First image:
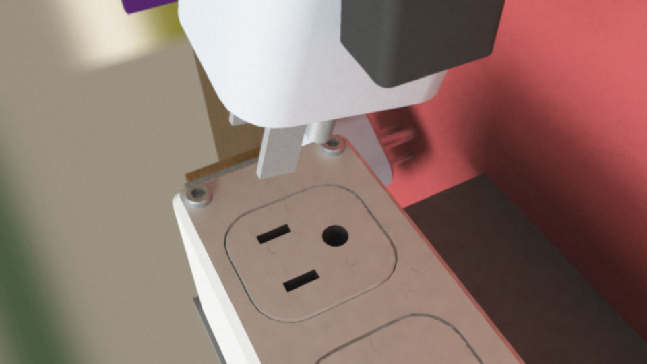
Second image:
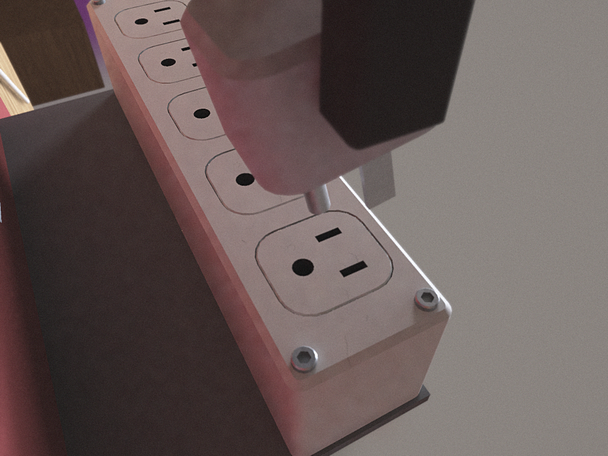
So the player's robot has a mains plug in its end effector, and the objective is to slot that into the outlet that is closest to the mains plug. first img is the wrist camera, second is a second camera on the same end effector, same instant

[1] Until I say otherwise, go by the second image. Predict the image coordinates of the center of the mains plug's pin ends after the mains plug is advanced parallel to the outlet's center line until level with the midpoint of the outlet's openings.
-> (337, 270)
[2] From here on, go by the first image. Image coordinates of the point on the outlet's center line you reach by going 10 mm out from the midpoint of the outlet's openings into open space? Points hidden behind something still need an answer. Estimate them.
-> (309, 216)
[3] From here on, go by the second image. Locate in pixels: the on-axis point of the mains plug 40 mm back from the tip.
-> (305, 13)
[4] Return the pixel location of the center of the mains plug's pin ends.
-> (343, 195)
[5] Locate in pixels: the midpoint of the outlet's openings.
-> (323, 258)
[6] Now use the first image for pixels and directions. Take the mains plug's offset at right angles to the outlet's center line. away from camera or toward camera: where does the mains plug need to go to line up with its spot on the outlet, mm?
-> toward camera, 4 mm
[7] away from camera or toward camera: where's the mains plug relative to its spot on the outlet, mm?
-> away from camera, 4 mm
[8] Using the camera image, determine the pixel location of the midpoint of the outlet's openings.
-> (309, 246)
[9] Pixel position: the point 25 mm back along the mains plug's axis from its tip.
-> (316, 20)
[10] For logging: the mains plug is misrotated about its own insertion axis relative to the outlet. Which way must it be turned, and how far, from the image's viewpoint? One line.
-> counterclockwise 1.8 degrees
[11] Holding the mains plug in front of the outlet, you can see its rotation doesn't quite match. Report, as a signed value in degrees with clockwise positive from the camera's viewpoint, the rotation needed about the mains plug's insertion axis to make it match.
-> -1.8 degrees
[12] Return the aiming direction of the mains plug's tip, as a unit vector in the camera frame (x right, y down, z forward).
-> [-0.21, 0.65, 0.73]
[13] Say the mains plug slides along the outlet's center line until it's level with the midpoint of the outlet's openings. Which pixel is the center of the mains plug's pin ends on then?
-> (293, 232)
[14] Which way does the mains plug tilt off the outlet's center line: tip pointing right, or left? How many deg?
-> left, 11.9 deg
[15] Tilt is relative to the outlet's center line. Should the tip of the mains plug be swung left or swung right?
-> It should be swung right.
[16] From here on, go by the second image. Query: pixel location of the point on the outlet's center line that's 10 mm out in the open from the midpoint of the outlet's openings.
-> (324, 232)
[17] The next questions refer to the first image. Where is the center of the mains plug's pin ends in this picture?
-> (287, 141)
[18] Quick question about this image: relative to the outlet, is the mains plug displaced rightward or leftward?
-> It's displaced leftward.
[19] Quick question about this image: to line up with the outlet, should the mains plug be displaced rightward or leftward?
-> It should be displaced rightward.
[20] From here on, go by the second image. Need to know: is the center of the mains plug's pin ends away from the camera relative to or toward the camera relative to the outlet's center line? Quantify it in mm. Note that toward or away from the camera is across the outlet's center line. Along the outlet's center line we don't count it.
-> toward, 3 mm
